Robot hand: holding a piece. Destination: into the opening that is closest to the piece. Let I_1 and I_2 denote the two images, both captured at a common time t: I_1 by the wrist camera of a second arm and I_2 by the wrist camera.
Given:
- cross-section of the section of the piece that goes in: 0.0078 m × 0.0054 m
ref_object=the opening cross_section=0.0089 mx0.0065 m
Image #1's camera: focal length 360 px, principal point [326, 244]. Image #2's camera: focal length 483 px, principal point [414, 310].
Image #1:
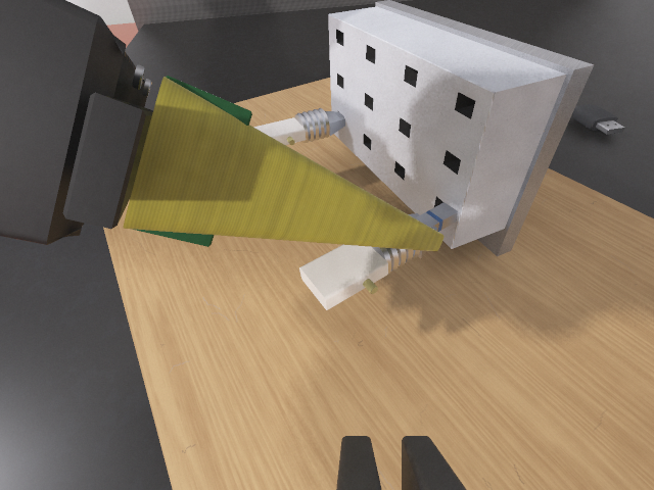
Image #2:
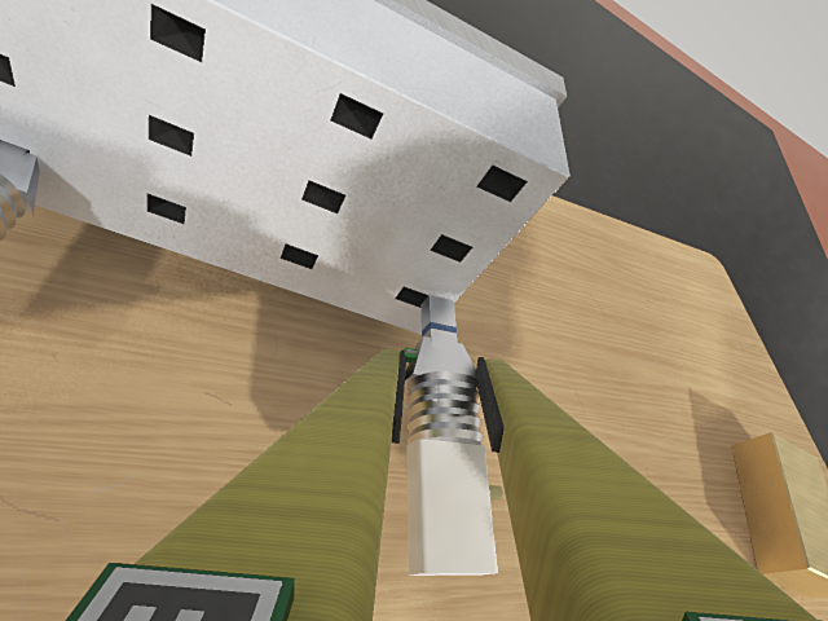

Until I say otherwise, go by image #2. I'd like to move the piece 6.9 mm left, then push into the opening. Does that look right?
No. Tilt the piece's rear end 6.3 degrees left and 6.0 degrees toward the camera, pivoting on its leading end. Then make that move, and push it straight in.
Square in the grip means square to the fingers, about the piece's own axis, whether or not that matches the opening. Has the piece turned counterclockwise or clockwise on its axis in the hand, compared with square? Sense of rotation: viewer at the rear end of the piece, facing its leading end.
clockwise
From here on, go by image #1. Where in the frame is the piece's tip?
[450, 211]
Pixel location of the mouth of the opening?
[441, 207]
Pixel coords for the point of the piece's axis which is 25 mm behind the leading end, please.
[404, 237]
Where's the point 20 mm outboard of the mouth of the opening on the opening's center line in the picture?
[402, 221]
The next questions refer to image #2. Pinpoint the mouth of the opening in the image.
[413, 297]
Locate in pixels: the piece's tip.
[437, 302]
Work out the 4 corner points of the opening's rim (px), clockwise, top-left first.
[403, 286], [432, 296], [422, 308], [394, 298]
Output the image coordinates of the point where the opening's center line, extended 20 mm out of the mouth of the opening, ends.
[406, 358]
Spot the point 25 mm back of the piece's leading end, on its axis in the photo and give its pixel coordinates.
[442, 385]
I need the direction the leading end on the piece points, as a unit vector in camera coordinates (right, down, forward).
[-0.03, -0.86, 0.52]
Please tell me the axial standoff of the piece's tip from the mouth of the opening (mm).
0.8
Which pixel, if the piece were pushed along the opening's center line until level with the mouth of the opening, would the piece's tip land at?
[437, 300]
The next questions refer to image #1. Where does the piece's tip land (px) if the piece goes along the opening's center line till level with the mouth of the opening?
[452, 211]
